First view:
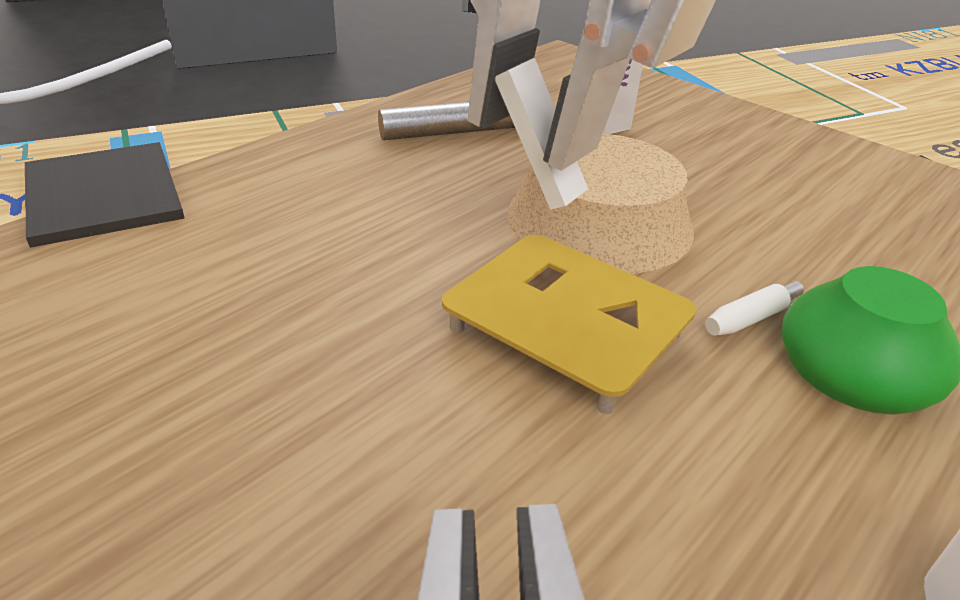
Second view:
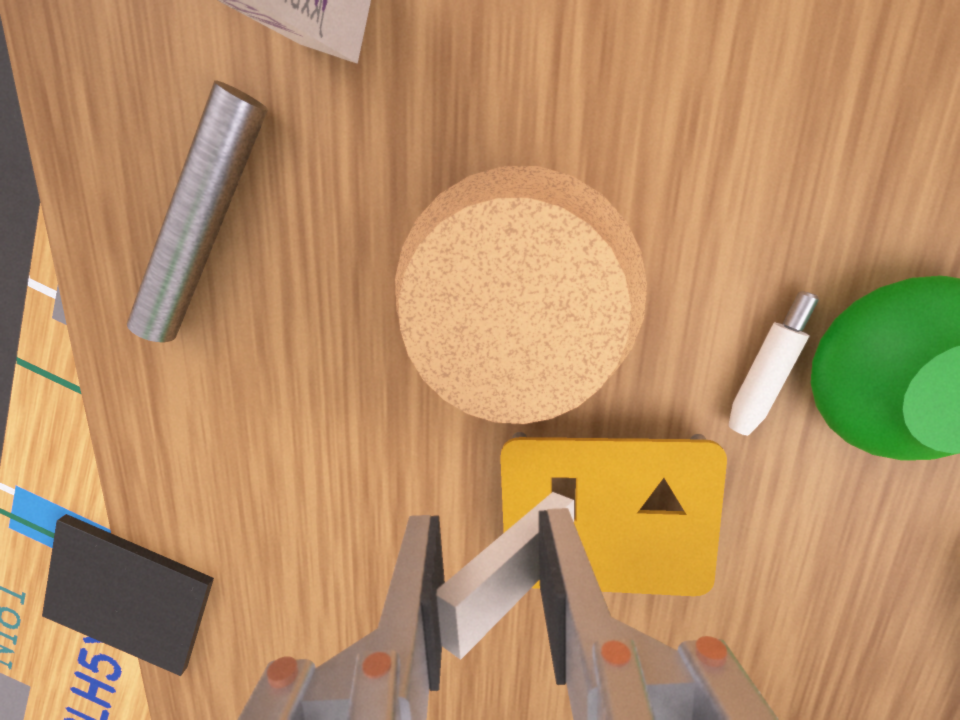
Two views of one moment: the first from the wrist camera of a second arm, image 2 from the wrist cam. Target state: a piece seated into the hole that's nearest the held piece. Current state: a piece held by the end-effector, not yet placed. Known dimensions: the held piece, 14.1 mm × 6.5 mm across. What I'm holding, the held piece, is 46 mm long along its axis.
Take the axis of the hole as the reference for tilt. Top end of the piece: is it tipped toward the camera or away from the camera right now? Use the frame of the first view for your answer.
away
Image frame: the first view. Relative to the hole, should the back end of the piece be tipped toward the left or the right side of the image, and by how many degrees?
Toward the right side, 29 degrees
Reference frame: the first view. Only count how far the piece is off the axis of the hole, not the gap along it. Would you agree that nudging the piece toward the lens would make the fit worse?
No
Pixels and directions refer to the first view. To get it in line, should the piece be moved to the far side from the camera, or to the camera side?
To the camera side, 9.4 mm.
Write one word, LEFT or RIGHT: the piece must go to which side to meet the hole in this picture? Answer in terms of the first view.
LEFT
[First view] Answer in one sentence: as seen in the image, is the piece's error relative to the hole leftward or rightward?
Its error is rightward.
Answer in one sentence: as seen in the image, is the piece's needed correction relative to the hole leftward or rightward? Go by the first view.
Its needed correction is leftward.
